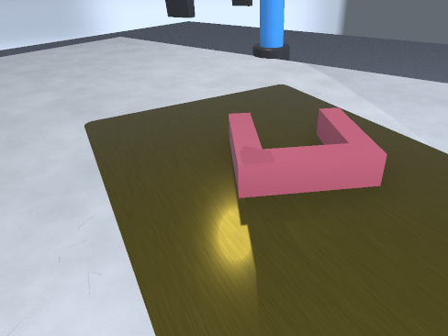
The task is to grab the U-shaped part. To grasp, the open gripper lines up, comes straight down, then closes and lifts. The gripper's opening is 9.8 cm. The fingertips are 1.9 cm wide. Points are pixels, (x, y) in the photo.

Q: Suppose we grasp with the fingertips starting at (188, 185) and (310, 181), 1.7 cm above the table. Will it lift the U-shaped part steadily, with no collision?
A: No.
